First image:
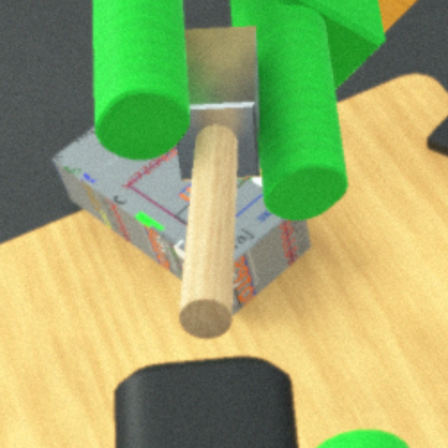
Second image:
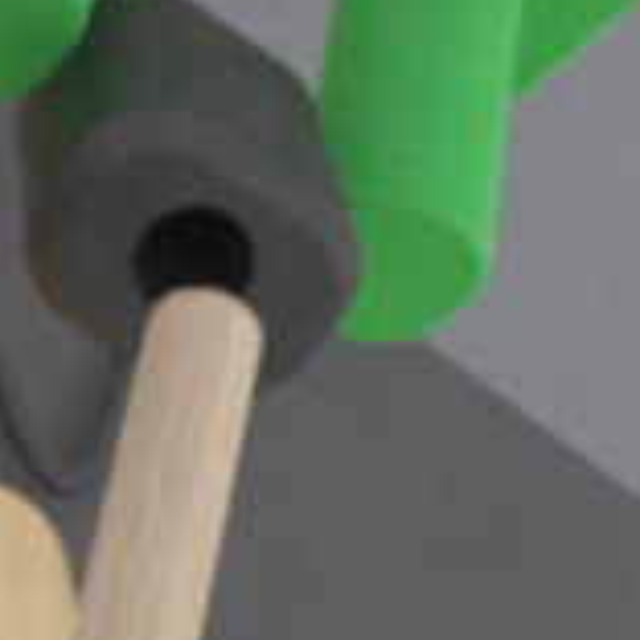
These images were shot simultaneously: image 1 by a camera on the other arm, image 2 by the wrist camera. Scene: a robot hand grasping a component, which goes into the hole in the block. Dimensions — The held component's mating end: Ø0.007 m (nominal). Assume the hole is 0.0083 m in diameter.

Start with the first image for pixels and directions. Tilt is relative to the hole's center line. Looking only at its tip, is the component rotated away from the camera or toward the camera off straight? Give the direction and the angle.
Toward the camera, 20°
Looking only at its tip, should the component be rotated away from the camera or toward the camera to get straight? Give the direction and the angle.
Away from the camera, 20°
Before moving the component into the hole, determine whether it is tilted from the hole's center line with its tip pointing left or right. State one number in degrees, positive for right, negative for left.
-5
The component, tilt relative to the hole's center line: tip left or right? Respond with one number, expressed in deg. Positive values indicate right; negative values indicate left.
-5
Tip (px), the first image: [205, 319]
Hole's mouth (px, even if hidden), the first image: [208, 380]
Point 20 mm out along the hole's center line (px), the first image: [199, 247]
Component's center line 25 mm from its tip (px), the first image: [212, 210]
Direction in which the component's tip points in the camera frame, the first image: [0.01, 0.76, -0.65]
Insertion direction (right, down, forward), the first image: [0.09, 0.93, -0.35]
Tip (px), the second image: [204, 333]
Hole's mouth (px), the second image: [194, 264]
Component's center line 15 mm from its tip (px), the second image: [163, 513]
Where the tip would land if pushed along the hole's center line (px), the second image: [191, 264]
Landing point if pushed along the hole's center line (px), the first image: [209, 380]
